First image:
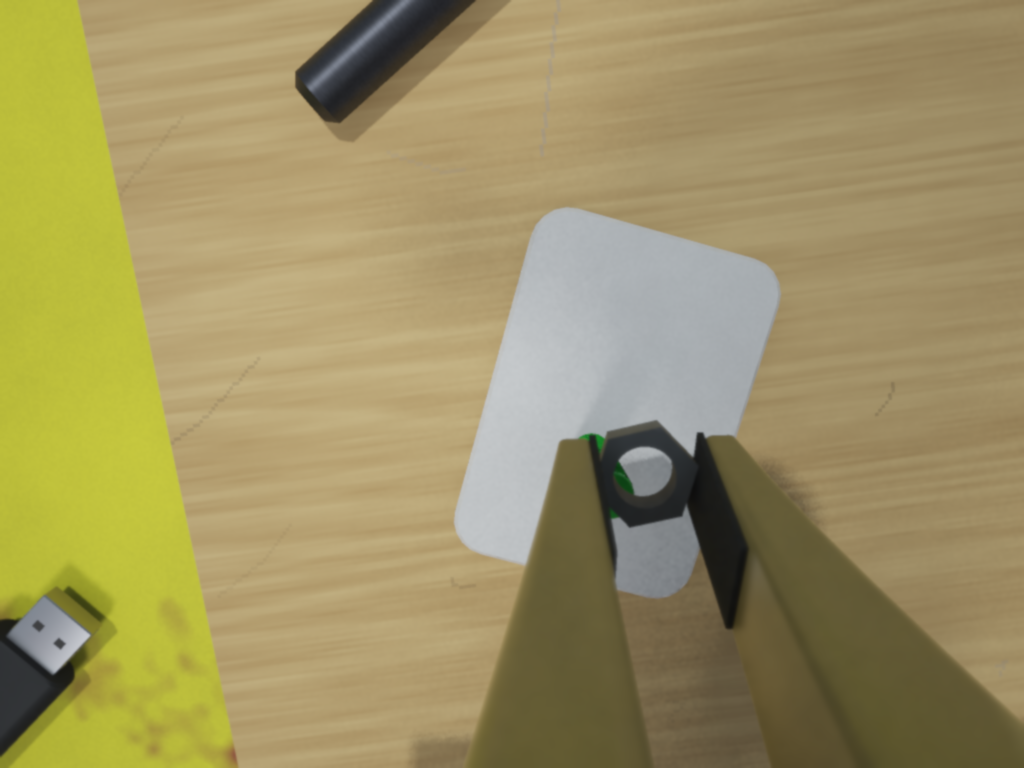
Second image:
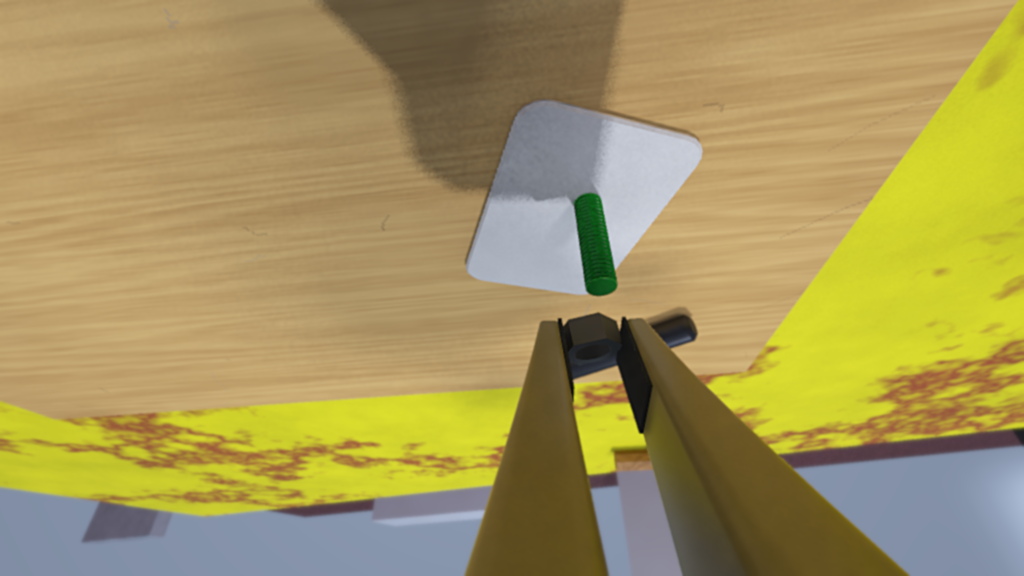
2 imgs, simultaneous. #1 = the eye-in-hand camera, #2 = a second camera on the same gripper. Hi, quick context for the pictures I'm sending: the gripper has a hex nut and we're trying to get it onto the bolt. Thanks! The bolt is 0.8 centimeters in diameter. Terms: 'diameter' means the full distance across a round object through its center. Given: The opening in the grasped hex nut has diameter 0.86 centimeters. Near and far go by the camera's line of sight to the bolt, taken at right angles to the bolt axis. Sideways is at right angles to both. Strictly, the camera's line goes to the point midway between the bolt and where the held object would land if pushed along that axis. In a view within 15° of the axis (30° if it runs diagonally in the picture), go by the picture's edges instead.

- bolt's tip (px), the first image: (610, 496)
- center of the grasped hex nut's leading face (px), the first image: (642, 467)
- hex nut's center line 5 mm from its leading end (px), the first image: (644, 474)
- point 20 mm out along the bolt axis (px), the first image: (630, 541)
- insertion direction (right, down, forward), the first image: [-0.01, -0.15, 0.99]
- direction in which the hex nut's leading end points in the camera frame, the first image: [0.11, -0.11, 0.99]
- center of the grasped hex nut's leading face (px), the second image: (585, 326)
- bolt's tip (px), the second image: (601, 288)
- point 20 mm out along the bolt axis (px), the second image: (614, 364)
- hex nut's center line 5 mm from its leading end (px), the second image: (590, 345)
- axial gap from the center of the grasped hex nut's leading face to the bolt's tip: 7 mm
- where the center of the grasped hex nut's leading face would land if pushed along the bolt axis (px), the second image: (582, 302)
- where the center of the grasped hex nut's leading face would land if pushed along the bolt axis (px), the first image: (634, 455)
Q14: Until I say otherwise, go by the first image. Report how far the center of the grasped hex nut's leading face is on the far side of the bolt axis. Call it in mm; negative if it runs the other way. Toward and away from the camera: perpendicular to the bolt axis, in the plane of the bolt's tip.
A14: -4
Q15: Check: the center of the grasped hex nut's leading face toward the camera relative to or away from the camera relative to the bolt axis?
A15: toward
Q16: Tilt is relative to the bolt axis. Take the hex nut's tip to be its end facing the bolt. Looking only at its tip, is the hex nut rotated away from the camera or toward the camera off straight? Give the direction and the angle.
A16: Away from the camera, 5°
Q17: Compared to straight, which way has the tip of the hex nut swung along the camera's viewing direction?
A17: Away from the camera
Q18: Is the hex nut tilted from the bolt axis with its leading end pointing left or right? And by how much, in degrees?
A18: 5° right
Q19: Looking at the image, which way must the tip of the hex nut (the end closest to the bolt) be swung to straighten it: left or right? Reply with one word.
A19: left
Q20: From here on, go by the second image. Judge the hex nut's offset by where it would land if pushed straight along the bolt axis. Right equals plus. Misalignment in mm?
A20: -5 mm
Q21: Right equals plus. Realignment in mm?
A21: 5 mm
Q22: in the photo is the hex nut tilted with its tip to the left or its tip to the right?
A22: left
